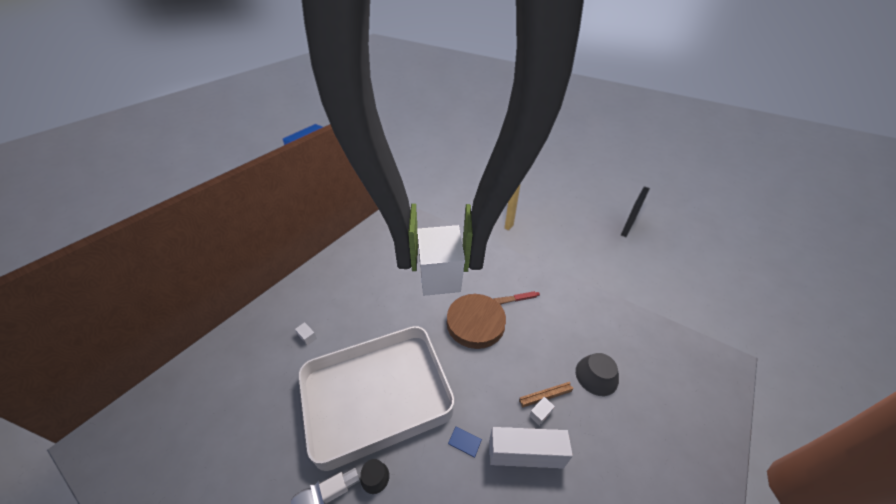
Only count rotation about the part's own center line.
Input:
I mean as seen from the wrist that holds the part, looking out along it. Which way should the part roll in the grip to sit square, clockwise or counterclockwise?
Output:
clockwise
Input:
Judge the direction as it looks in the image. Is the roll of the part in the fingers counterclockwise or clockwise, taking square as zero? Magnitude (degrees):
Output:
7° counterclockwise
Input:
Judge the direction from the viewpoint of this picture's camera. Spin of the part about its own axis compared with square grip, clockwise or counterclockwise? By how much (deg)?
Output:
7° counterclockwise
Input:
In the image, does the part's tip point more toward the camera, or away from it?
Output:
away
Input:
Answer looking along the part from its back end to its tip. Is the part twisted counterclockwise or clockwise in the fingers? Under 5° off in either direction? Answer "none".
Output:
counterclockwise
